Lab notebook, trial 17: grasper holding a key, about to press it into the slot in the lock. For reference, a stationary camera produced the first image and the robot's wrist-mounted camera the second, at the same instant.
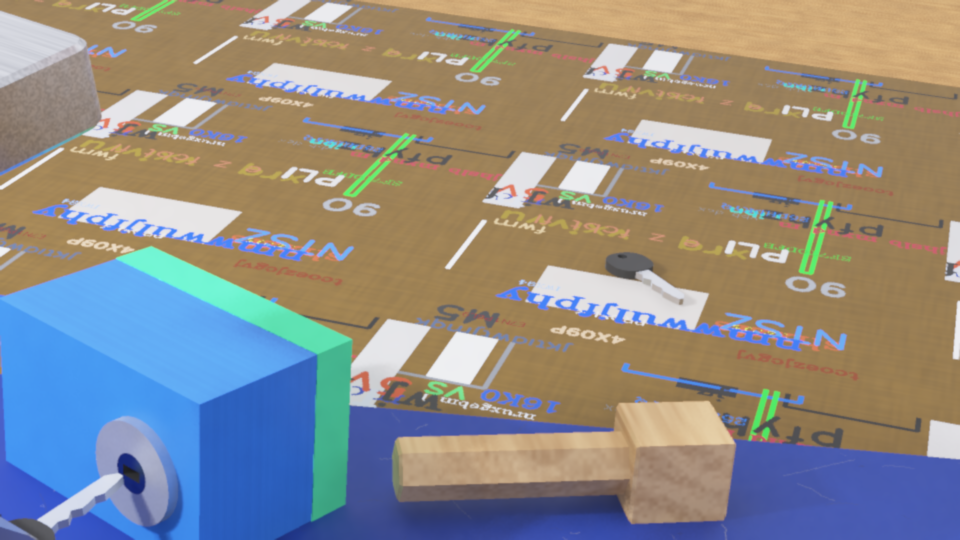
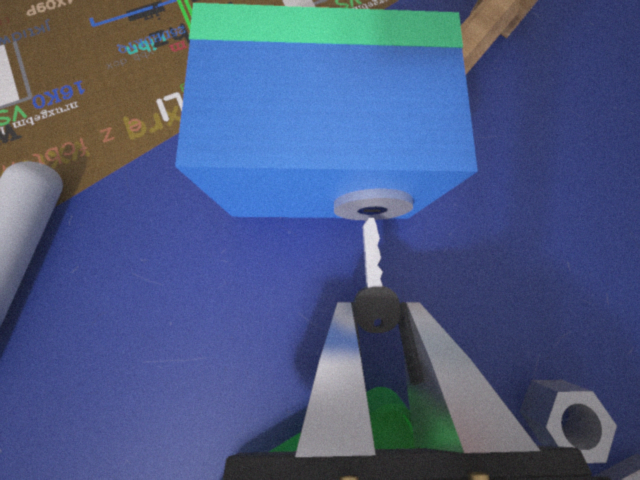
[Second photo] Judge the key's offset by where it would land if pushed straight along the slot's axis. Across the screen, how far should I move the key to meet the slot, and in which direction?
0.9 mm to the right
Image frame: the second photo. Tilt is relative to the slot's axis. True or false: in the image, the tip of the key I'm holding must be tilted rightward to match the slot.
True
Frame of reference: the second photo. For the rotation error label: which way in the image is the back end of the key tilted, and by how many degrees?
Right, 2°
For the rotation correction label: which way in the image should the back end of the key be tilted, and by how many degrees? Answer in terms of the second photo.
Left, 2°
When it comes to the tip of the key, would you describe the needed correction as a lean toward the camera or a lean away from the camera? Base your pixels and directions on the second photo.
Away
